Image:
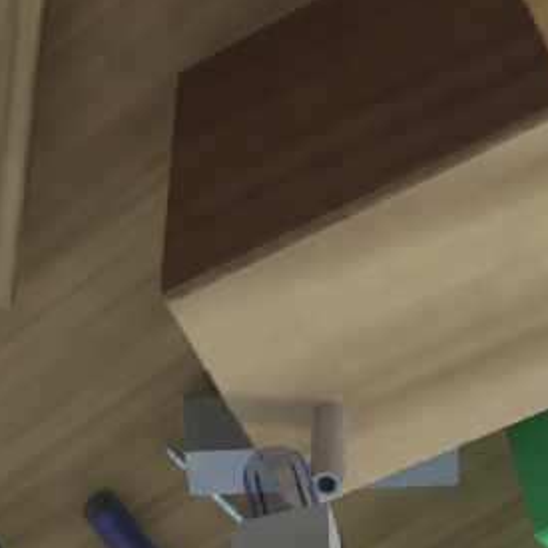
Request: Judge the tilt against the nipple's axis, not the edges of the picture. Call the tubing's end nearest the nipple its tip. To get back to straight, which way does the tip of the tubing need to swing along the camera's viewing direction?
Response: Toward the camera
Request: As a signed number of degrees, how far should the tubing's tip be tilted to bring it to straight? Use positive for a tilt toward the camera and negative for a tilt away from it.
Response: +9°
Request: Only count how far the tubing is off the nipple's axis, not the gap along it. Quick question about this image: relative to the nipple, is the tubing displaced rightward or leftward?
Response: It's displaced leftward.
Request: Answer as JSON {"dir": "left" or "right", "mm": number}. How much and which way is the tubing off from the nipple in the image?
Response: {"dir": "left", "mm": 5.6}
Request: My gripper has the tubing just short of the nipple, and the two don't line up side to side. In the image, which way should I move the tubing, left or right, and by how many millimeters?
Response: Right, 5.6 mm
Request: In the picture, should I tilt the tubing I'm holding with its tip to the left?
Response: No
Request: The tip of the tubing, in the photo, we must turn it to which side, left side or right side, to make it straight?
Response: right
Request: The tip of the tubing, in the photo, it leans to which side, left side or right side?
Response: left
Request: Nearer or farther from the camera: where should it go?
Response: farther
